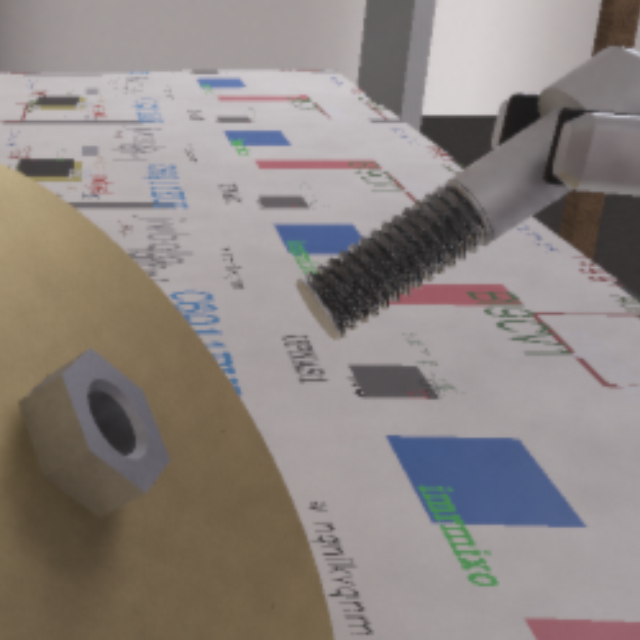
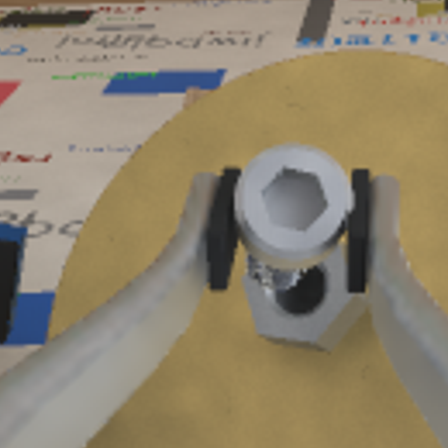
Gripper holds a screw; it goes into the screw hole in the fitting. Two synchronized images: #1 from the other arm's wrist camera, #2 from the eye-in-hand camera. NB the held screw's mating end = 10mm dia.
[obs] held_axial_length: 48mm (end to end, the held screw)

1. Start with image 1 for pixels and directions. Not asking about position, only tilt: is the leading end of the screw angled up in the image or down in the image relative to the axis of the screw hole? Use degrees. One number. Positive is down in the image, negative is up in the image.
2
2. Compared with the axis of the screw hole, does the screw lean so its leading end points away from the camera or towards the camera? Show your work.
If it were straight, the screw would be seen about 72° from end-on
It's seen about 98° from end-on
Its tail end leans 98 - 72 = 26° away from the camera, so its leading end points towards the camera
Answer: Towards
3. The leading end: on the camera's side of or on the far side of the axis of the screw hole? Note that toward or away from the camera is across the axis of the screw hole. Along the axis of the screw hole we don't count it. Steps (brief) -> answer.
Image 1: leading end at x=315, y=311, screw hole at x=117, y=418
Image 2: leading end at x=275, y=262, screw hole at x=297, y=285
Let g be the gap along the axis, d the offset away from image 1's camera, and s the offset downward in image 1
s ≈ 1.3 mm
In image 1 it looks 29.2 mm out along the axis: 0.89 g + 0.47 d = 29.2
In image 2 it looks 5.0 mm out along the axis: 0.44 g - 0.86 d - 0.26 s = 5.0
Solving: g = 28.4 mm, d = 8.3 mm
Answer: Far side
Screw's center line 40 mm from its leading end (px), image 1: x=591, y=131
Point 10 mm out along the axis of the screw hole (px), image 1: x=174, y=384
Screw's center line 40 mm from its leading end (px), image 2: x=290, y=211
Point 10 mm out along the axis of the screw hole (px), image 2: x=276, y=271
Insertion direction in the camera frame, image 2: [0.31, 0.30, 0.90]
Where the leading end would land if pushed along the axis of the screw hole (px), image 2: x=335, y=304
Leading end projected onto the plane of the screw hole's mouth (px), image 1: x=146, y=412
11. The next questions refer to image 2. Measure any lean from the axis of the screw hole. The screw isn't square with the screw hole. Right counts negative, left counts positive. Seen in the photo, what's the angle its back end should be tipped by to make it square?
25°
